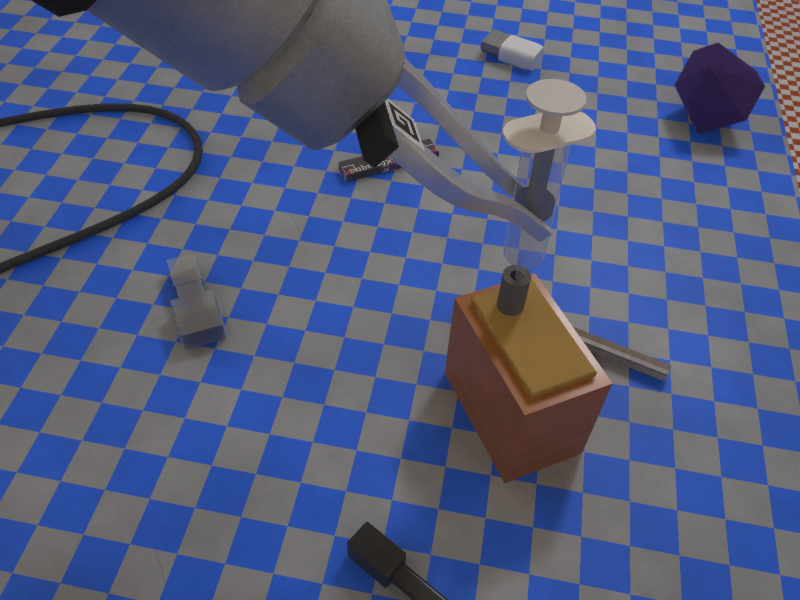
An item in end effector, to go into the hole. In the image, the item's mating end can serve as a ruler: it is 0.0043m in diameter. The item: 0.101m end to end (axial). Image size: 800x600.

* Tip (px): x=518, y=278
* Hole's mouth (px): x=516, y=275
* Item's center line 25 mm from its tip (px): x=526, y=240
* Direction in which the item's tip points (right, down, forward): [-0.02, 0.67, 0.75]
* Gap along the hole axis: 1.5 mm
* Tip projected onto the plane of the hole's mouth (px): x=518, y=280
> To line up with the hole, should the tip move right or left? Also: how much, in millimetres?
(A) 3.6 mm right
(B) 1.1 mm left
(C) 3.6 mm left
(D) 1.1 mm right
B
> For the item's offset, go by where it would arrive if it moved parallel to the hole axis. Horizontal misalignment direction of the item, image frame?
right
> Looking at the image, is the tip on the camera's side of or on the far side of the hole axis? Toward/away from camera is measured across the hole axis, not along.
Camera's side
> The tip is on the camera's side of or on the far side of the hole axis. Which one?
Camera's side
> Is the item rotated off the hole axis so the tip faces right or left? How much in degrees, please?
1 degree right
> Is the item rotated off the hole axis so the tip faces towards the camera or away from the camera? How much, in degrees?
2 degrees towards
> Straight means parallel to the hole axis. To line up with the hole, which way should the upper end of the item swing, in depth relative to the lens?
Toward the lens
